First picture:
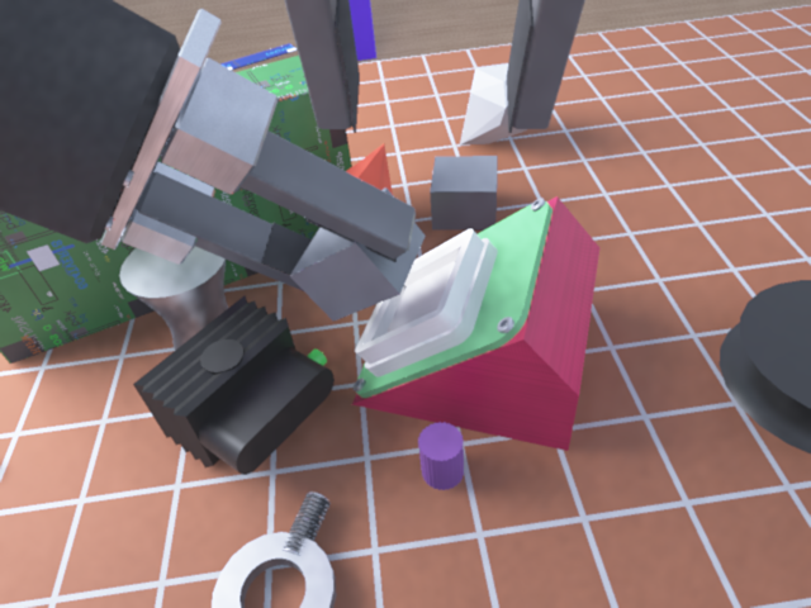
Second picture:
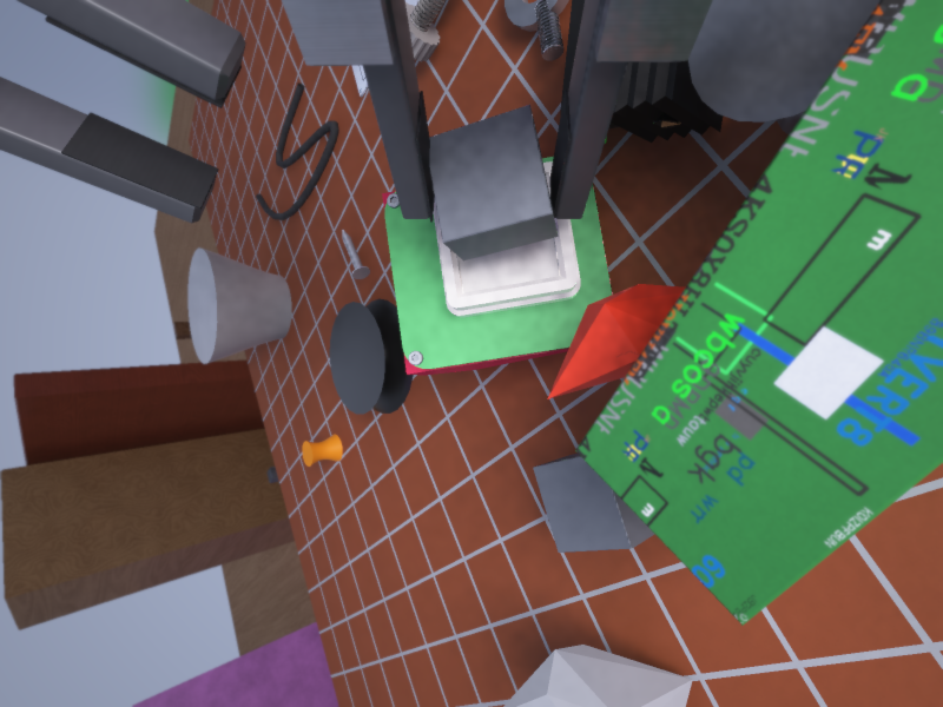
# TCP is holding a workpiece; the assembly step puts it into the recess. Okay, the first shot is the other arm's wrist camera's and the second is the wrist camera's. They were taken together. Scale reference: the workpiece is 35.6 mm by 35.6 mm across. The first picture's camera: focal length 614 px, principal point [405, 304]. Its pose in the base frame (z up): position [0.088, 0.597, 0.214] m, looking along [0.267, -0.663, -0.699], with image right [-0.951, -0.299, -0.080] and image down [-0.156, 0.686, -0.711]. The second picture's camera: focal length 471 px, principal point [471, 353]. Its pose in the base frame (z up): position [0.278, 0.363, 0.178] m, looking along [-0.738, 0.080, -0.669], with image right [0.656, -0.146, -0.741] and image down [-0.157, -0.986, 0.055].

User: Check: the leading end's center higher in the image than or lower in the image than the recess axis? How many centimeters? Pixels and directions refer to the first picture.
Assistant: 0.60 cm lower
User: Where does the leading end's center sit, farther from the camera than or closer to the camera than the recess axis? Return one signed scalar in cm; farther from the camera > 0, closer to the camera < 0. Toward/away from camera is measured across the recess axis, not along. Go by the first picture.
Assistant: -0.40
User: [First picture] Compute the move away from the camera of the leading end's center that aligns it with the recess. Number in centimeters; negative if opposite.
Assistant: 0.40
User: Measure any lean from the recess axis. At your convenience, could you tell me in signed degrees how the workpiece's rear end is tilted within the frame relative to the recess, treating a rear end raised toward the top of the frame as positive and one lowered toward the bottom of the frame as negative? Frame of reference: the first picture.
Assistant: +4.8°
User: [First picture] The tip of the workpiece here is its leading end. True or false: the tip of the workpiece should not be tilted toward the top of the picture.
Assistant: False
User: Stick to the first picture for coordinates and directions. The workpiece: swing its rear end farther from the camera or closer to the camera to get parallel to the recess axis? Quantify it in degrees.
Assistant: 4.2 deg farther
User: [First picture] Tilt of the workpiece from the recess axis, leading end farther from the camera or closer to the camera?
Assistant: Farther
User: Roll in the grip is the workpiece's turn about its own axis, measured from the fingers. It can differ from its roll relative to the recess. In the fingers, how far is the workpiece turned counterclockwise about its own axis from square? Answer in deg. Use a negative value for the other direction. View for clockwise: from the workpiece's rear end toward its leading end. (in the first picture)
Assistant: 11.6
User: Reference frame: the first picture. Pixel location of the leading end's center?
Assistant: [380, 278]
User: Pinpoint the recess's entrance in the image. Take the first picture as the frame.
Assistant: [413, 290]
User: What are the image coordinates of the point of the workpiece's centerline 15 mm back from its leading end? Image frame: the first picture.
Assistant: [356, 251]
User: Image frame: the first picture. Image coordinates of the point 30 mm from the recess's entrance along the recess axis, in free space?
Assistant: [362, 241]
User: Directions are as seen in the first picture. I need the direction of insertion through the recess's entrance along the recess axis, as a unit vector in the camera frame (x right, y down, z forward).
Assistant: [0.68, 0.64, 0.36]
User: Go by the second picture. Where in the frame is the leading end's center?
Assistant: [500, 202]
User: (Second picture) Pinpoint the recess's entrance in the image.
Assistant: [502, 235]
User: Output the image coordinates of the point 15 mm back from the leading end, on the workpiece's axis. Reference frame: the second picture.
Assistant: [492, 187]
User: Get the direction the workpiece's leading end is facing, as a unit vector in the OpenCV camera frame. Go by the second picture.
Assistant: [0.25, 0.04, 0.97]
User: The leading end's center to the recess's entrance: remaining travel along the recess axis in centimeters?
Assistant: 1.54 cm
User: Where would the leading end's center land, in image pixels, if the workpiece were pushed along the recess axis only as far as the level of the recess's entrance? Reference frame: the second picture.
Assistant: [503, 217]
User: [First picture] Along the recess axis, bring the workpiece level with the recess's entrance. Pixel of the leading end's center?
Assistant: [406, 303]
